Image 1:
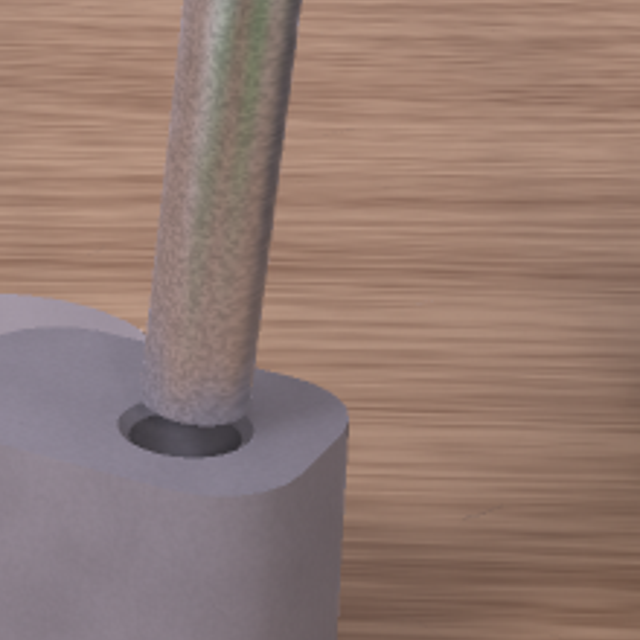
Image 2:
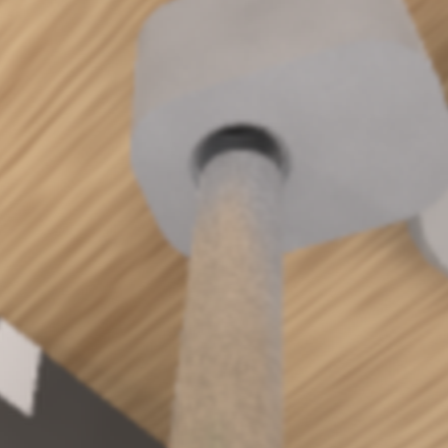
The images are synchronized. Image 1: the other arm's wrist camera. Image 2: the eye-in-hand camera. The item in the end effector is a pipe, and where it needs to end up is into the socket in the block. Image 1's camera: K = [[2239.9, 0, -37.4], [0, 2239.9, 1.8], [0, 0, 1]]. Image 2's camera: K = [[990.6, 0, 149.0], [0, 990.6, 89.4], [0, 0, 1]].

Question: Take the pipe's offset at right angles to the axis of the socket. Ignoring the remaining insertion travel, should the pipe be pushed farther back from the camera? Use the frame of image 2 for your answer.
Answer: No.

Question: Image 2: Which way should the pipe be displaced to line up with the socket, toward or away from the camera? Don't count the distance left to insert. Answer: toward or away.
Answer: toward

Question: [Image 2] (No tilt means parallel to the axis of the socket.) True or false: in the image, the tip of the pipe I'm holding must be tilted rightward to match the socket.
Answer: False

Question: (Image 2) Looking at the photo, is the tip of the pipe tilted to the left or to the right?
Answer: To the right.
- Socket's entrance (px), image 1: [185, 426]
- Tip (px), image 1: [194, 397]
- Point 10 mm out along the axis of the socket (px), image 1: [188, 355]
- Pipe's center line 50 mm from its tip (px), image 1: [238, 35]
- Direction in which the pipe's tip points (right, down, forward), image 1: [-0.07, 0.94, 0.33]
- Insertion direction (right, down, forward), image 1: [-0.01, 0.97, 0.26]
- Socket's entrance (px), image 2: [240, 165]
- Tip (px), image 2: [241, 184]
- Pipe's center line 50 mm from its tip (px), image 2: [227, 422]
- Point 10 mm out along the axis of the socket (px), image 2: [243, 200]
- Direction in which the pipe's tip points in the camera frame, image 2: [0.11, -0.53, 0.84]
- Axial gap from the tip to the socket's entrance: 3.6 mm
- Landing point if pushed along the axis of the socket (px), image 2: [240, 172]
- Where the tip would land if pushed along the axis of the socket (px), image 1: [193, 423]
